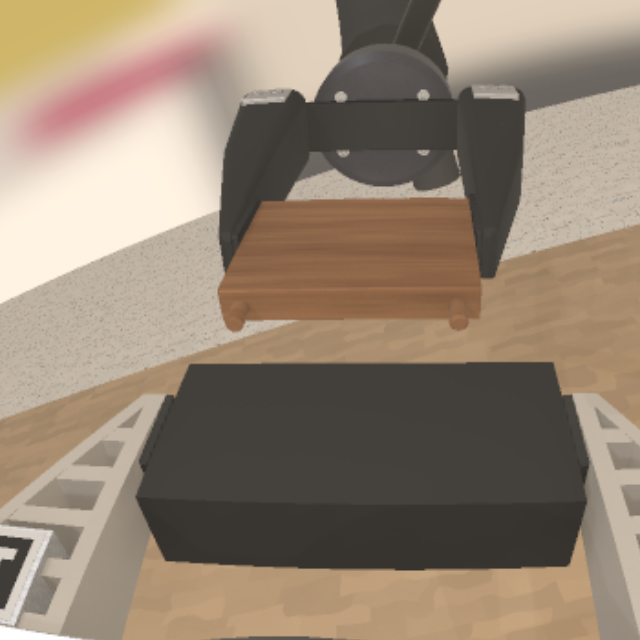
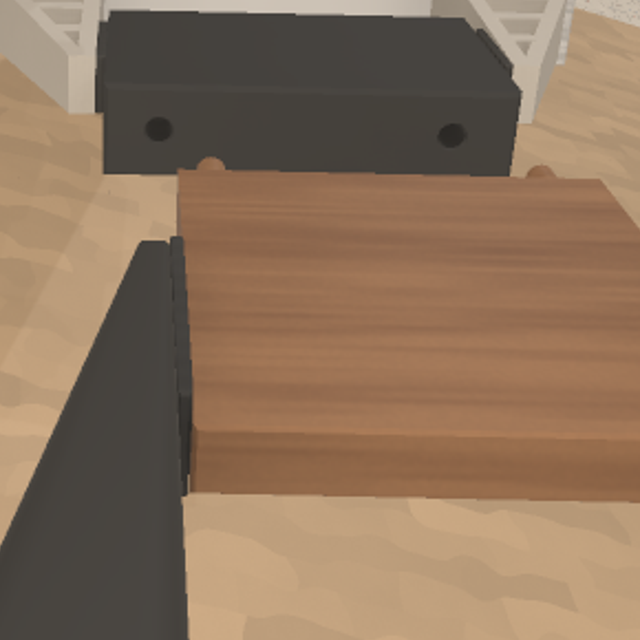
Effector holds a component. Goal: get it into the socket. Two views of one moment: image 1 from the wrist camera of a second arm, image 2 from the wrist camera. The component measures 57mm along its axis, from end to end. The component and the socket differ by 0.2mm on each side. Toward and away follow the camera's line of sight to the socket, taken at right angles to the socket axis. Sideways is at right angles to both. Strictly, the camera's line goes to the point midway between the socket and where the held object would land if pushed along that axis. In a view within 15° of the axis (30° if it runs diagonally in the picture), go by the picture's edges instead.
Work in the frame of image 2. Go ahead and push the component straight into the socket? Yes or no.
No. Move the component 7.9 mm left. Then push it straight in.
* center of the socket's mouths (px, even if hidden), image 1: (374, 393)
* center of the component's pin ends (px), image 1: (344, 324)
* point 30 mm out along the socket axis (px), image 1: (381, 307)
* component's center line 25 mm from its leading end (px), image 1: (354, 266)
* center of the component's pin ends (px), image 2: (374, 171)
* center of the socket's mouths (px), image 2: (305, 133)
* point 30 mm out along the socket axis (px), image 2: (337, 235)
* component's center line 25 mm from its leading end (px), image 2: (415, 271)
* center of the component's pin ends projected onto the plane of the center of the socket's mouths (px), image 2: (351, 115)
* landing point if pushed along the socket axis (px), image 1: (335, 379)

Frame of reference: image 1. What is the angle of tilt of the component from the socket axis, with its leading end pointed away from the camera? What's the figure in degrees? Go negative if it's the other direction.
0

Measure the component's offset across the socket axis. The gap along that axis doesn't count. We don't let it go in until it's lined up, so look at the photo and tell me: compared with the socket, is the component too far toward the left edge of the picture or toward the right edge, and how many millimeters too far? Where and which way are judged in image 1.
Toward the left edge, 7.6 mm
